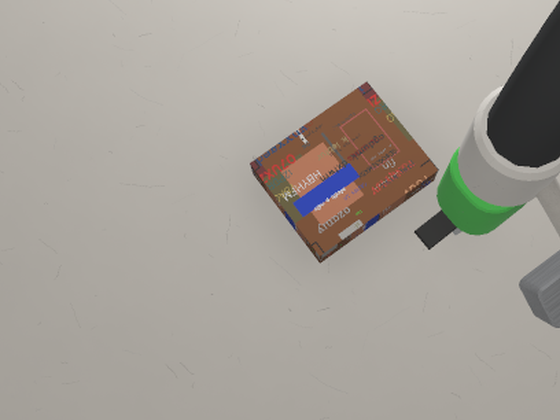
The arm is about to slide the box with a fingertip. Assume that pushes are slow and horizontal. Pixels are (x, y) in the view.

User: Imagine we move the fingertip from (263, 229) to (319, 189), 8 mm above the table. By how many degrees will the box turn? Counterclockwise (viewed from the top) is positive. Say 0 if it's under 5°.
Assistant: 0
